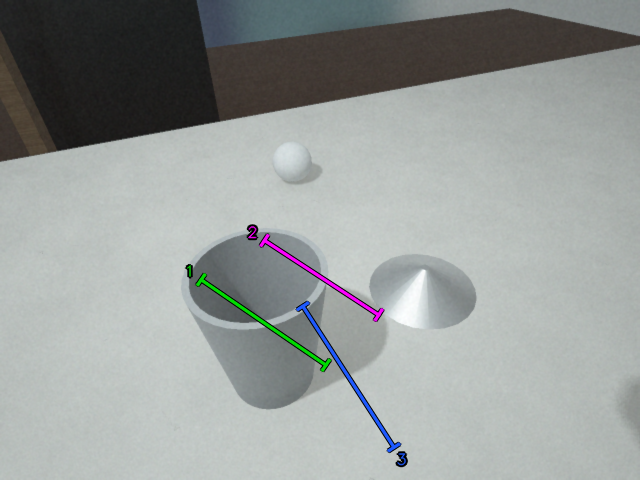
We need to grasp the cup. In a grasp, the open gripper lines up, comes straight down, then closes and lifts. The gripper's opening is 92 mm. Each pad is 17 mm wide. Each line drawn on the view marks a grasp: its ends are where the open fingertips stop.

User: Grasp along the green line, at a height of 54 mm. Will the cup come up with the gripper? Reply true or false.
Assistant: true
